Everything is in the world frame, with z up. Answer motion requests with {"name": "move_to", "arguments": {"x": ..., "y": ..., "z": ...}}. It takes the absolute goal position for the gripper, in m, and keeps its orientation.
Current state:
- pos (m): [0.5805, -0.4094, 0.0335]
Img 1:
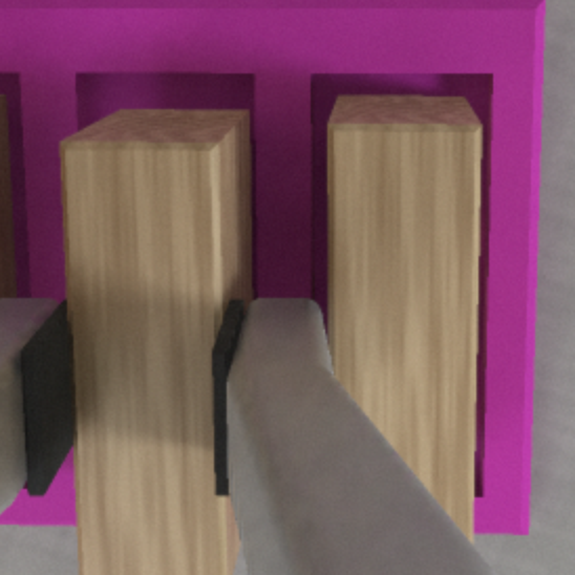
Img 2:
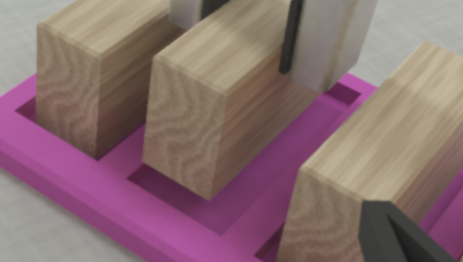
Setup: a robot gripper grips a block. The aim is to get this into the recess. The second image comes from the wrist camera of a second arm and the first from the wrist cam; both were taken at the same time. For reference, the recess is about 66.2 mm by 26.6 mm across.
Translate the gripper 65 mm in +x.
{"name": "move_to", "arguments": {"x": 0.6455, "y": -0.4094, "z": 0.0335}}
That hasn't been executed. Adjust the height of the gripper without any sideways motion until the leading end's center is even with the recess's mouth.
{"name": "move_to", "arguments": {"x": 0.5805, "y": -0.4094, "z": 0.0322}}
